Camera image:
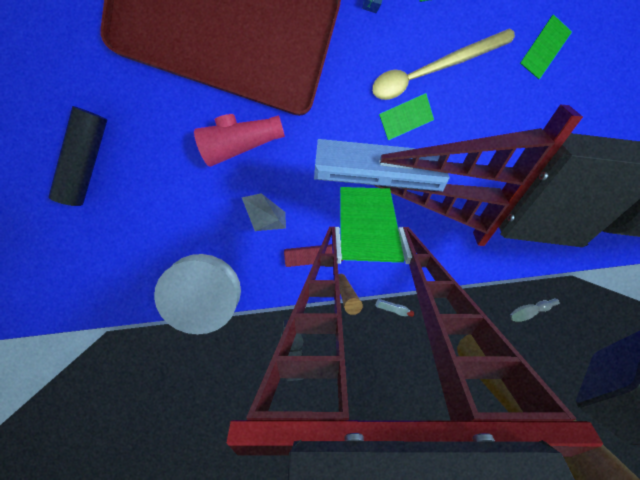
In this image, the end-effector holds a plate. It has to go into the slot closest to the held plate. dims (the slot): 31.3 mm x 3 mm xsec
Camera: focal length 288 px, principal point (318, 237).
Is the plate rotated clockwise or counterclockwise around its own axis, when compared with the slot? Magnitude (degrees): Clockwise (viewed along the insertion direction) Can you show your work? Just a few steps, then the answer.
Across its tip, its midline runs from (340, 188) to (389, 189)
Matched to the slot, that would run from (340, 186) to (389, 191)
So it's rolled about 4° counterclockwise
Final answer: counterclockwise, 4 degrees
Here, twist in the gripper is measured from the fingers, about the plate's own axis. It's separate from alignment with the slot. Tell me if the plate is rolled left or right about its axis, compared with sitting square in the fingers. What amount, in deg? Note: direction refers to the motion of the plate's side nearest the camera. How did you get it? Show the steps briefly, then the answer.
Across its tip, its midline runs from (340, 188) to (389, 189)
Square in the fingers, that would run from (340, 188) to (389, 189)
So it's rolled about 0°
Final answer: 0 degrees
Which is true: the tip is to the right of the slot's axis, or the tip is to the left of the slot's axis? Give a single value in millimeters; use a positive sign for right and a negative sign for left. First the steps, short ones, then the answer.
Tip at (364, 188), slot at (354, 178)
Gap along the axis ≈ 10.0 mm
Pushed straight in, it lands at (363, 179)
Its miss has a component of 9.6 px right
Scale that way ≈ 1.58 px/mm
Offset = 9.6 / 1.58 = 6.1 mm
Final answer: 6.1
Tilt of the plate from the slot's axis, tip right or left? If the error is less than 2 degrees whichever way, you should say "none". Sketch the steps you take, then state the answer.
Tip at (364, 188)
50 mm back along its center line: (371, 249)
If it were straight, that would be at (370, 250)
The difference has a component of 0.4 px right
At about 2.04 px/mm, that's 0.4 / 2.04 = 0.2 mm
Its back end leans asin(0.2 / 50) = 0° that way
Final answer: none
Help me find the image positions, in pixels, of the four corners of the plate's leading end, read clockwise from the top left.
(340, 186), (389, 188), (389, 191), (340, 189)
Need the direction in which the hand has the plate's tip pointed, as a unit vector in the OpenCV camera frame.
[0.05, -0.72, 0.69]
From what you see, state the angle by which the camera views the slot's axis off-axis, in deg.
36 degrees
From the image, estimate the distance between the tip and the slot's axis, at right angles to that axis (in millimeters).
6.3 mm
